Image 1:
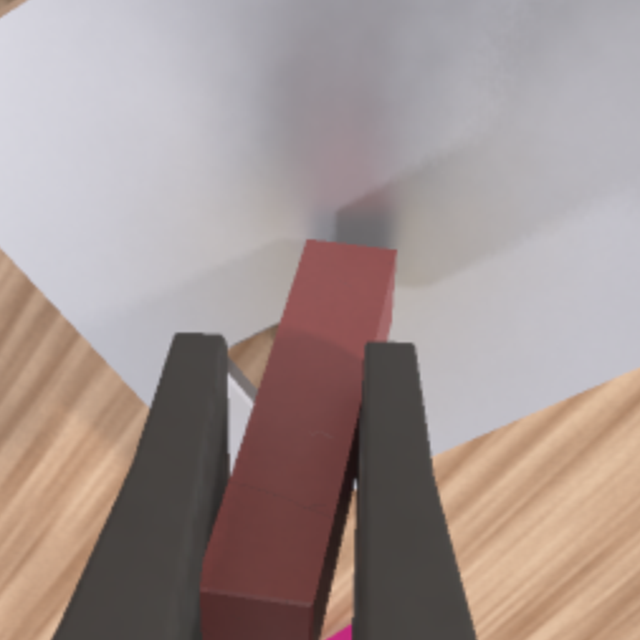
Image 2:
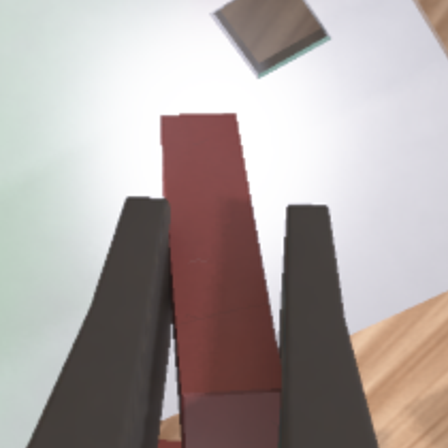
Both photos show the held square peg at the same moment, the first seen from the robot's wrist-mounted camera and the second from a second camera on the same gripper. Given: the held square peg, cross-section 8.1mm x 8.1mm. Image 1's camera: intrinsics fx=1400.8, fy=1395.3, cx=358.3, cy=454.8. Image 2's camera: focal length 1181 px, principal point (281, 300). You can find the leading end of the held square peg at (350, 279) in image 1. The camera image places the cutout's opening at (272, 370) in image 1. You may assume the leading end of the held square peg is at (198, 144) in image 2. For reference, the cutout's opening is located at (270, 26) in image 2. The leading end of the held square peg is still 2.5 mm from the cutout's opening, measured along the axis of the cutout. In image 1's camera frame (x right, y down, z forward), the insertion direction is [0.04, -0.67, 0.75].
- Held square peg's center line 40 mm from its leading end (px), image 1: (261, 609)
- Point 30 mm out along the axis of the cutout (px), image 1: (240, 593)
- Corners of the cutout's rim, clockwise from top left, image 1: (212, 358), (283, 323), (331, 382), (261, 414)
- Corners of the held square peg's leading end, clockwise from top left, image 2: (159, 113), (236, 111), (235, 175), (161, 177)
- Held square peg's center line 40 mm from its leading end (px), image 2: (230, 407)
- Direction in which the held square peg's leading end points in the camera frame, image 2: [-0.12, -0.64, 0.76]
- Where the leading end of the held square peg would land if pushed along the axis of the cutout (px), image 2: (199, 132)
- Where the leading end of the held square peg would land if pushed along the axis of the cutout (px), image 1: (351, 264)

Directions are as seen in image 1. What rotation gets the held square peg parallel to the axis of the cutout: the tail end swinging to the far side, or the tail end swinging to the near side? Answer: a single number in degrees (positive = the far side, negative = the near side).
-2

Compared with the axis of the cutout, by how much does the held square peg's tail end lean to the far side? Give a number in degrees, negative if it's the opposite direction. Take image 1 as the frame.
2

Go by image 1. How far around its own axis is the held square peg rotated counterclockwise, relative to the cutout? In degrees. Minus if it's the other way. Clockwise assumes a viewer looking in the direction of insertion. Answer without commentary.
-35

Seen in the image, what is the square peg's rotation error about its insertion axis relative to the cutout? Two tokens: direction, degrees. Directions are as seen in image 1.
clockwise 35

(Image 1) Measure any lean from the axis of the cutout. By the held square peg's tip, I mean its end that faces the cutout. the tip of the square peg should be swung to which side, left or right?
left

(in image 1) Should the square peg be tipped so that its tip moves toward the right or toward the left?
Its tip should move toward the left.

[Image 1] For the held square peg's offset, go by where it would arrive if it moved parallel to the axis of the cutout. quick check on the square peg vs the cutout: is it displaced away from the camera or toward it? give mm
toward the camera, 13.5 mm

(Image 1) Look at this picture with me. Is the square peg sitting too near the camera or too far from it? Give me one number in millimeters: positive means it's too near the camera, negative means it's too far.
+13.5 mm

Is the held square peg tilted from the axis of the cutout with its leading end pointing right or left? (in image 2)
Left

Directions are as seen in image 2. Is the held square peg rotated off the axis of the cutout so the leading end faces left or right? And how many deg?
Left, 6°
